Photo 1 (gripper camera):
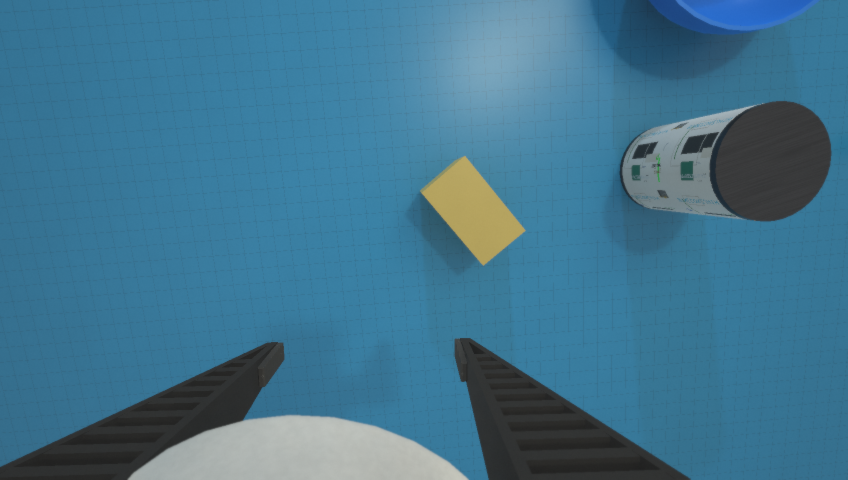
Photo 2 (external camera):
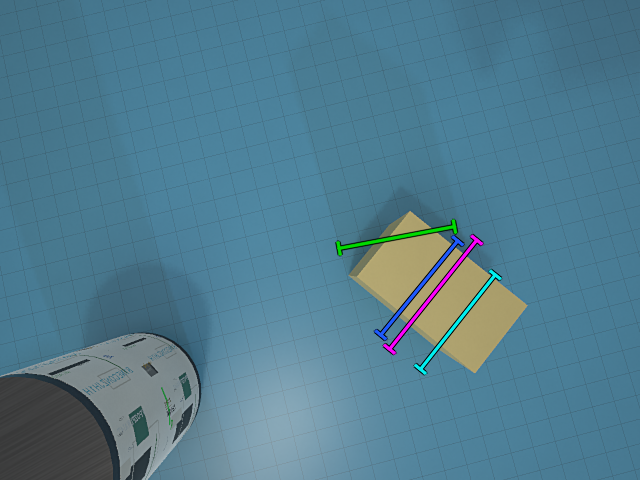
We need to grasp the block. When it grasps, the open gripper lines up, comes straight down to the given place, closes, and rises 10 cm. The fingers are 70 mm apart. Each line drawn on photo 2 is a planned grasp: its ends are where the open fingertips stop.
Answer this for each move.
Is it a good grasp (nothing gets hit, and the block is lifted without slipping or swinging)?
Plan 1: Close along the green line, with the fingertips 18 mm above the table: No.
